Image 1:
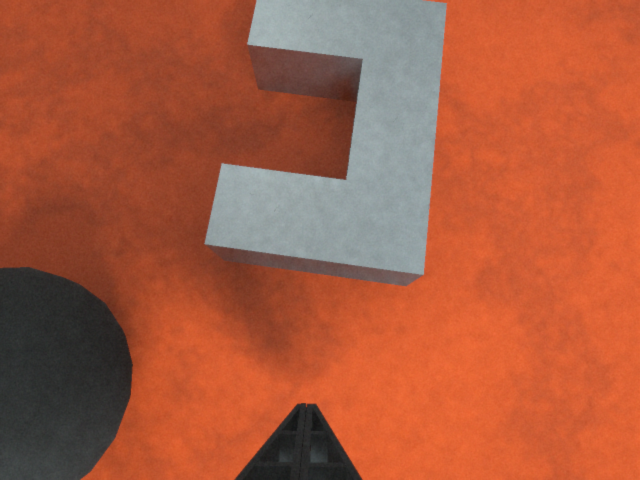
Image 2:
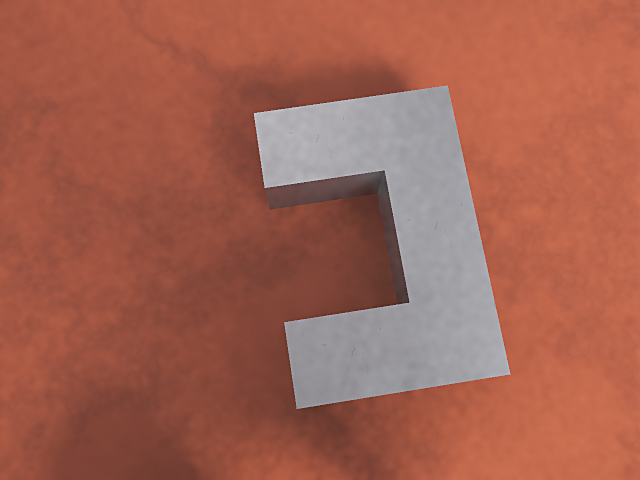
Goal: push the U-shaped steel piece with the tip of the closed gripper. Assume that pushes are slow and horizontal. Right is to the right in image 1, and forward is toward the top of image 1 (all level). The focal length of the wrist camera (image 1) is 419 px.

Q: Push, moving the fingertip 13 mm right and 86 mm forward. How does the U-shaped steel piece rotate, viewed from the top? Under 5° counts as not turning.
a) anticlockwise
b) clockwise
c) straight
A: c
